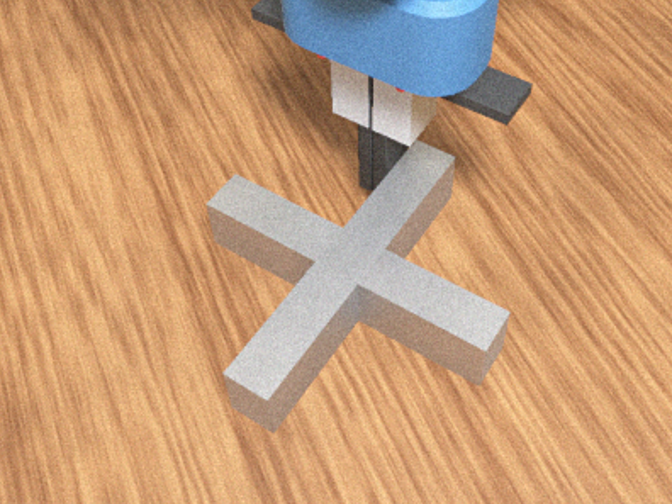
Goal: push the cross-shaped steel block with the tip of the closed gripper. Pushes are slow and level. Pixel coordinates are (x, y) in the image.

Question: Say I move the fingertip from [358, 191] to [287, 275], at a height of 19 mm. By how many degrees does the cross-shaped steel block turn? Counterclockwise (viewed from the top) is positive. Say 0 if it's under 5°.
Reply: 22
